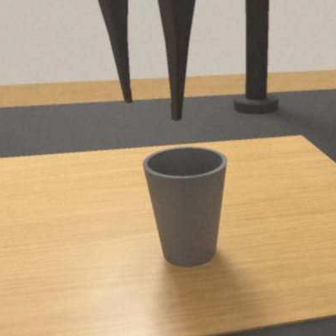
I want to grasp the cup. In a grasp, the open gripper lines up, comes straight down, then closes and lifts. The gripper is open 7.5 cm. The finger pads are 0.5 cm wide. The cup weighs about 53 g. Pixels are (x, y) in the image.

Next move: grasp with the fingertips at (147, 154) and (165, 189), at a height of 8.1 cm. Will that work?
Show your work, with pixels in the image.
Way in: clear.
The fingers overlap it by 0.5 cm from their tips.
They meet a corner or a slope.
That's too steep for friction to hold.
Answer: No.
